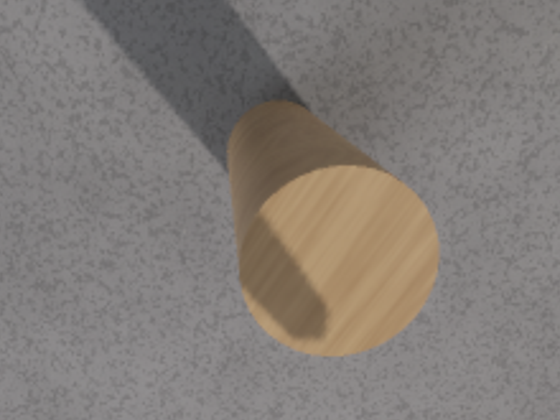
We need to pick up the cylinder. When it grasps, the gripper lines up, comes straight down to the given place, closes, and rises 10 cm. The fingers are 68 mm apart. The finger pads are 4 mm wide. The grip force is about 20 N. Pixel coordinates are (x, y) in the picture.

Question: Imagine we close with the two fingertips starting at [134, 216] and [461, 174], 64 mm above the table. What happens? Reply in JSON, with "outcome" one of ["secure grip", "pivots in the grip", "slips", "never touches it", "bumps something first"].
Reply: {"outcome": "secure grip"}
